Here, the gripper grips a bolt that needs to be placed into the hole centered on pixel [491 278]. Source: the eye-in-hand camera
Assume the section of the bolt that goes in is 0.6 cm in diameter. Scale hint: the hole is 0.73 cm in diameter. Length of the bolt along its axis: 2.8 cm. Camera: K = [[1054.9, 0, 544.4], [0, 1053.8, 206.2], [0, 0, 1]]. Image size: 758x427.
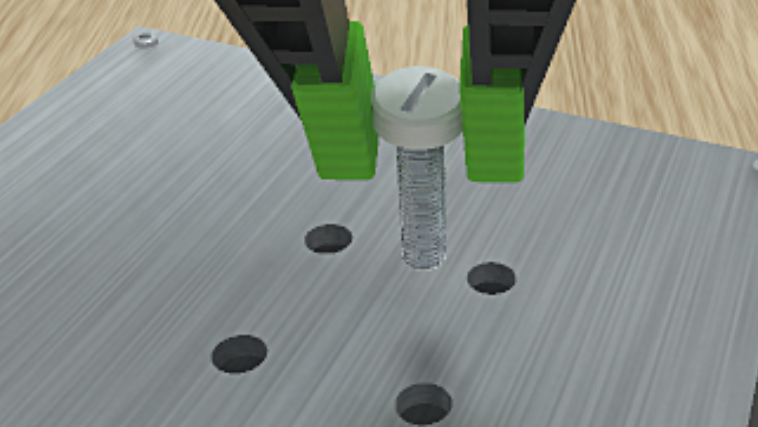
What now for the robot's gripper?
Swing the bolt's top 7 degrees farther from the camera, pivoting on its tip. Shift the bolt 9.6 mm right and 5.6 mm farther from the camera. Then guide it straight in.
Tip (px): [423, 256]
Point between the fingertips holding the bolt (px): [423, 149]
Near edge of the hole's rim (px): [492, 294]
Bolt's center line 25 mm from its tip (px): [419, 114]
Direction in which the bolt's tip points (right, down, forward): [-0.06, 0.72, 0.69]
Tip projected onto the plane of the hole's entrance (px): [424, 304]
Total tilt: 7 degrees
